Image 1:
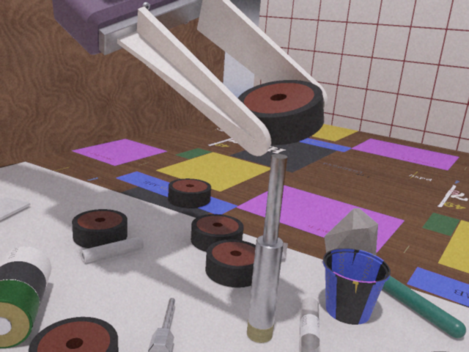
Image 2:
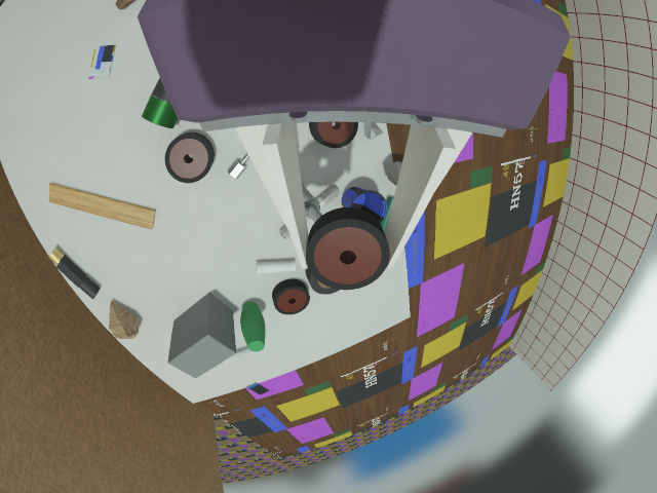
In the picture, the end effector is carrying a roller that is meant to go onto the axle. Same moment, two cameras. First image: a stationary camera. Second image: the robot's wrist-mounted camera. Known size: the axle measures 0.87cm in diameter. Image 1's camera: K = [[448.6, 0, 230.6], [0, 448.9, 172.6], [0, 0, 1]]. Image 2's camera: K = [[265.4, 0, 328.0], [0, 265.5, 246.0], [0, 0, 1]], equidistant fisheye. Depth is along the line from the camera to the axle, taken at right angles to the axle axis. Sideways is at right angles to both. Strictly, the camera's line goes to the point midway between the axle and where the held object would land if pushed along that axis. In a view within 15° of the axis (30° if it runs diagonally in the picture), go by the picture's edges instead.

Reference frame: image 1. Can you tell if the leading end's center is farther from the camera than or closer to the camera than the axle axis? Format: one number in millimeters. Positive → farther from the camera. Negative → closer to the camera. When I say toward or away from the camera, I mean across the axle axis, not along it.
5
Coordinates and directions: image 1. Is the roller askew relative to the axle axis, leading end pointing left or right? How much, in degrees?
Right, 11 degrees
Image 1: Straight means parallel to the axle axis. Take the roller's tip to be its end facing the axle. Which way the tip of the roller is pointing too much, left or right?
It points too much to the right.
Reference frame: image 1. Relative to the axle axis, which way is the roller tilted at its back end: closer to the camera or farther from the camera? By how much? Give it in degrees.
Closer, 16 degrees
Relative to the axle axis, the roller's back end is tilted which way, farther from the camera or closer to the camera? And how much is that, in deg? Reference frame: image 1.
Closer, 16 degrees
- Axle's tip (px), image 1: (279, 156)
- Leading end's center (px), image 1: (281, 124)
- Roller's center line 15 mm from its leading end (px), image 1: (278, 99)
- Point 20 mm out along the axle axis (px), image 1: (283, 120)
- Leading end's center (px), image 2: (346, 242)
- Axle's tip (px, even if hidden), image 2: (331, 236)
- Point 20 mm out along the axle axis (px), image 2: (343, 251)
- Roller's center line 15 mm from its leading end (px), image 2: (347, 256)
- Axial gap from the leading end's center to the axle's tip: 17 mm
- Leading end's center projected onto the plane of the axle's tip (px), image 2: (337, 230)
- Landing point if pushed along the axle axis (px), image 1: (278, 153)
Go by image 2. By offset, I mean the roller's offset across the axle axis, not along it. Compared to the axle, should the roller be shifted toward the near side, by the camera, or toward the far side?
Toward the far side, 1 mm.
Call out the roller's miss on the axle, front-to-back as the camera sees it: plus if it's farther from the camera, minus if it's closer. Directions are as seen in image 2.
-1 mm
